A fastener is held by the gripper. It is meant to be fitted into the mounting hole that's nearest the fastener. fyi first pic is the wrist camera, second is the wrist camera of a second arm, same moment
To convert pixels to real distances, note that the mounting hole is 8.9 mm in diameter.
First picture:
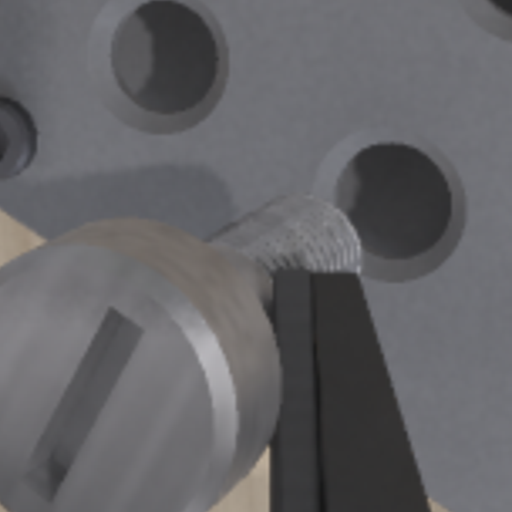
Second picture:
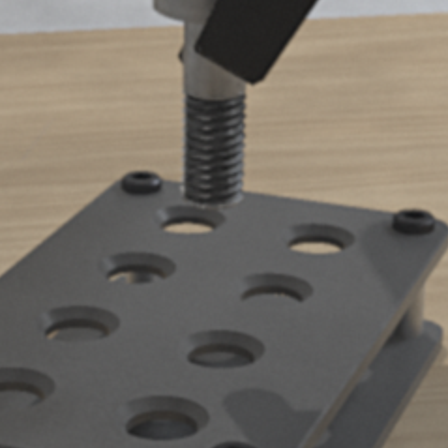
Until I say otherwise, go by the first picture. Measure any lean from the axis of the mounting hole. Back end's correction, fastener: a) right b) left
a

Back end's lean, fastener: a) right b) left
b

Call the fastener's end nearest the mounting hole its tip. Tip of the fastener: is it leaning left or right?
Right.

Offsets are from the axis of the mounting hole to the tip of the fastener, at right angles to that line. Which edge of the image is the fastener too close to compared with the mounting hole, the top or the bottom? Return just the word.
top

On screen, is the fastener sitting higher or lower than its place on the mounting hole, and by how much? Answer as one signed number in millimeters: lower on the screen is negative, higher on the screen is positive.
+1 mm

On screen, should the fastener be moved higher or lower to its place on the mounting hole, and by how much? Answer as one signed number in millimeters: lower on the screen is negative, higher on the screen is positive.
-1 mm
